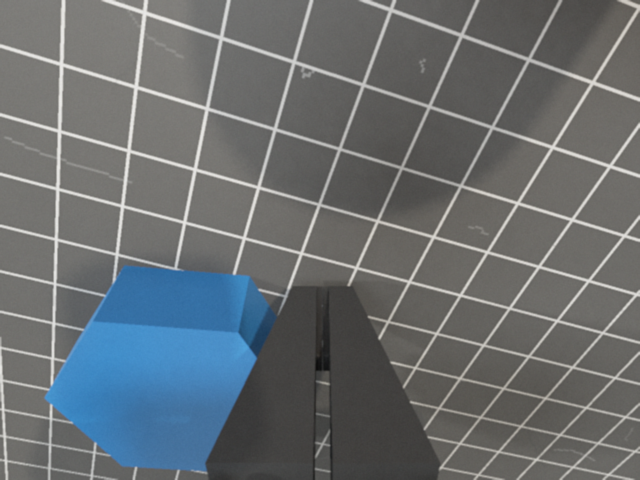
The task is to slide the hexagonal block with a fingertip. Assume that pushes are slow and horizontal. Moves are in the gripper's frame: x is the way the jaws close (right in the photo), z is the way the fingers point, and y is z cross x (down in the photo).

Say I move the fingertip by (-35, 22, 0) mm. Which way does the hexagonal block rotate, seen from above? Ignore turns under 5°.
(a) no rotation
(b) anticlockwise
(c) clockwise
a

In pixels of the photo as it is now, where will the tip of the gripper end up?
(207, 351)

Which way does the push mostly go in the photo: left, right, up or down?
left

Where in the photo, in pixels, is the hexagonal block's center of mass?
(183, 375)
